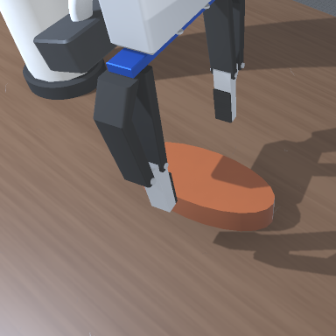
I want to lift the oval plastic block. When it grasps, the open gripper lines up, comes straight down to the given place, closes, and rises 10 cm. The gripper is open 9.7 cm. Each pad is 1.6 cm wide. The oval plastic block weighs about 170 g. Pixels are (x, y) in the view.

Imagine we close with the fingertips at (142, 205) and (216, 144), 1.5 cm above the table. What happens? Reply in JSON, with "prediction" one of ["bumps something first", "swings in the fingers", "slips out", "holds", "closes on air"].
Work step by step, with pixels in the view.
Way in: clear.
The fingers overlap it by 1.2 cm from their tips.
Width at the pads: 5.9 cm
Once gripped, the pads press on it about 5° from head-on.
Weight: about 170 g
Center of mass: (202, 184), 2.5 cm horizontally from the middle of where it's gripped
The pads can hold that.
Answer: {"prediction": "holds"}
